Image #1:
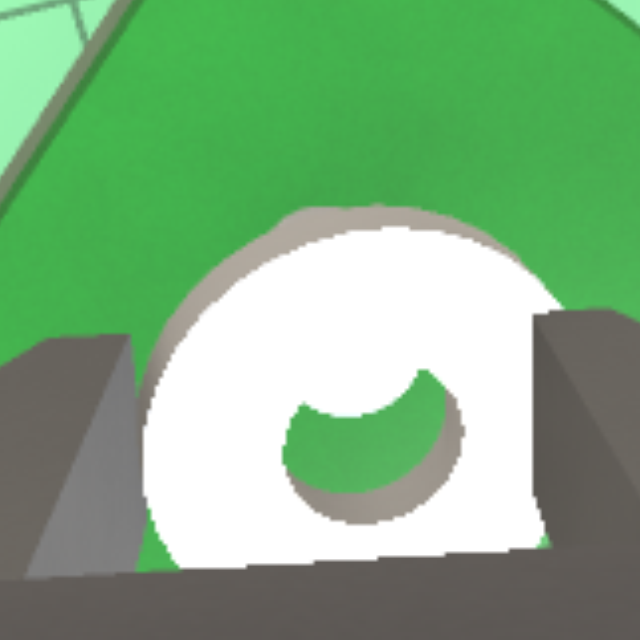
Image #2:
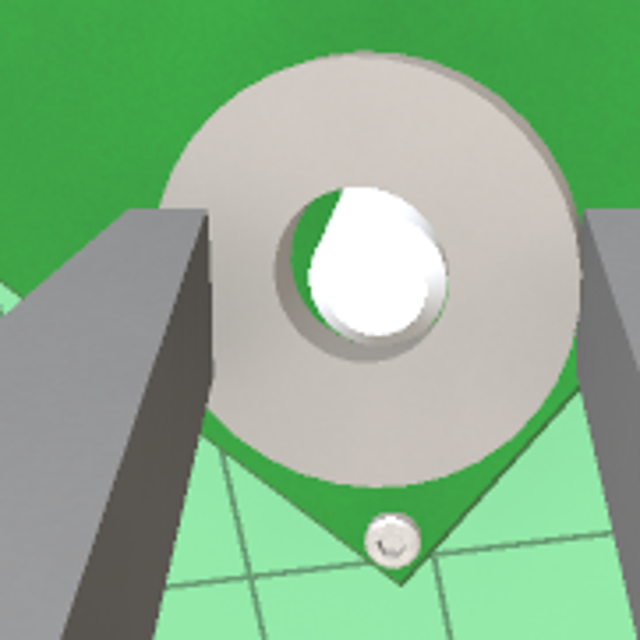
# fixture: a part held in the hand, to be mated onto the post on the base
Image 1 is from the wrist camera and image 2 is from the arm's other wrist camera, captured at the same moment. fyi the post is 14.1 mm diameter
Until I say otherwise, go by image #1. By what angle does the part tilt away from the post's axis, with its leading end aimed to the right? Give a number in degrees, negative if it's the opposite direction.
-4.2
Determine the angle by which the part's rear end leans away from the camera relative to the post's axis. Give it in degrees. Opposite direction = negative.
+7.3
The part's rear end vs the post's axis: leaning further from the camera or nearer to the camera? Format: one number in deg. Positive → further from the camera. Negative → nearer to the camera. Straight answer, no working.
+7.3
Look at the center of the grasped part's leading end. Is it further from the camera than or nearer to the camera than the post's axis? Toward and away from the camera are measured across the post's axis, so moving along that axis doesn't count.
Further
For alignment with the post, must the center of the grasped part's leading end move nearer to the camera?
Yes
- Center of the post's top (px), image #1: [353, 354]
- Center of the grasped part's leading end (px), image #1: [359, 414]
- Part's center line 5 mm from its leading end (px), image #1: [372, 440]
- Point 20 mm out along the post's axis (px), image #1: [384, 438]
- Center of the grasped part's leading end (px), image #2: [373, 261]
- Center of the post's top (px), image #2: [375, 288]
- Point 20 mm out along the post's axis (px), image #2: [351, 367]
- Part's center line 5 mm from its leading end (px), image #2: [362, 273]
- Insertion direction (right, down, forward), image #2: [0.09, -0.22, 0.97]
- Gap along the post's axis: 4.3 mm
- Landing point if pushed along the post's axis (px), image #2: [378, 247]
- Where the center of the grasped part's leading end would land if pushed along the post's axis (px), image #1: [353, 397]
